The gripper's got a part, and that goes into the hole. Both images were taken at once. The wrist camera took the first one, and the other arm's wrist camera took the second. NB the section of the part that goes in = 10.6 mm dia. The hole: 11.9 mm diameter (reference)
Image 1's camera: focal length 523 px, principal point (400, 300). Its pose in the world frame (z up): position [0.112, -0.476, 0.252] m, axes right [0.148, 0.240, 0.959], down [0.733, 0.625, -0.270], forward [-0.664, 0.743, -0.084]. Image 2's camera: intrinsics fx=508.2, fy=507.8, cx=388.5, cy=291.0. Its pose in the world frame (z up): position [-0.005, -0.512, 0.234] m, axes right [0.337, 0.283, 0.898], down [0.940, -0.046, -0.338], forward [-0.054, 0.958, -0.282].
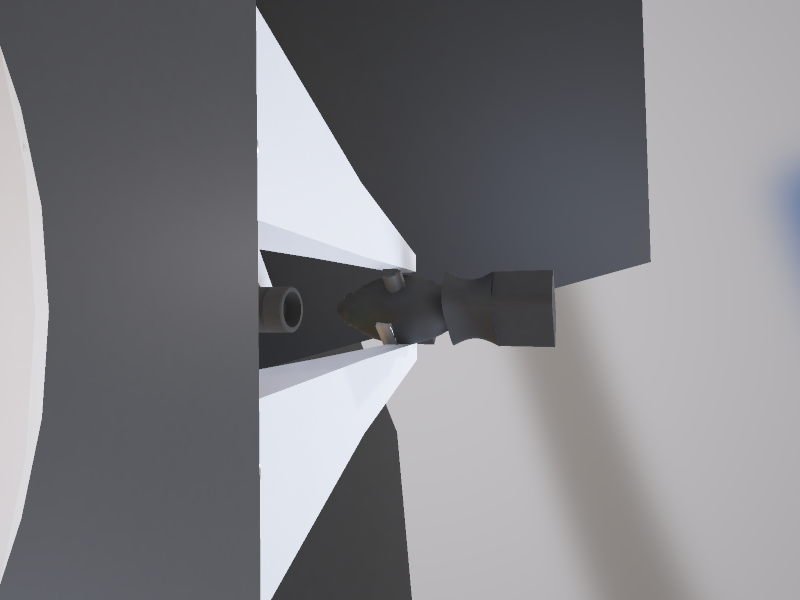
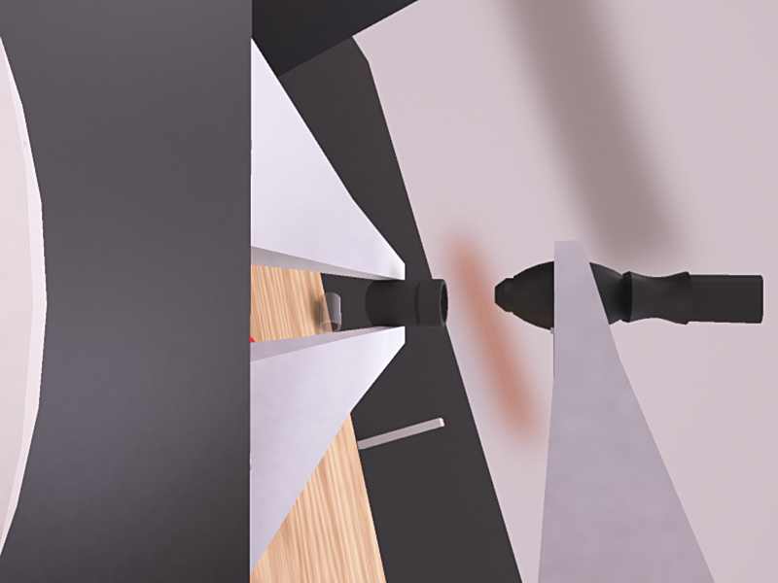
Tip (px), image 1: (340, 309)
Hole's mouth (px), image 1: (292, 309)
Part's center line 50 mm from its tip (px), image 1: (494, 309)
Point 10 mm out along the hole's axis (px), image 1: (320, 309)
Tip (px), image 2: (495, 294)
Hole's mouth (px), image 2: (444, 303)
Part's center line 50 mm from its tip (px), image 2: (677, 298)
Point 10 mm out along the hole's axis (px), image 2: (476, 303)
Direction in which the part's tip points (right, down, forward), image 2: [-0.95, -0.02, 0.30]
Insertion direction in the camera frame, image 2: [-0.96, 0.01, 0.28]
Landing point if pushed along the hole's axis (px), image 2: (445, 295)
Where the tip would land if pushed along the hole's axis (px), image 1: (298, 309)

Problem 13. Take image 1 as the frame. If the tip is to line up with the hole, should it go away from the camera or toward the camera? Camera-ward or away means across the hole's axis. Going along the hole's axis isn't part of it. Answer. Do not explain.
Toward

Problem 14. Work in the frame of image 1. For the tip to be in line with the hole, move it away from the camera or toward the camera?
Toward

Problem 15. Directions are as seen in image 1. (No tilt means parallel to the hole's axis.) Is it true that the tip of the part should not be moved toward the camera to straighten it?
No

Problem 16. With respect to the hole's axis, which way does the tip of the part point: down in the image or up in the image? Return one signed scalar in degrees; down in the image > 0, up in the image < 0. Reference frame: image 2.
-2

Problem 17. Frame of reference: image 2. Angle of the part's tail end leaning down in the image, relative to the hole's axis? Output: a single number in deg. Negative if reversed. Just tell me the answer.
2
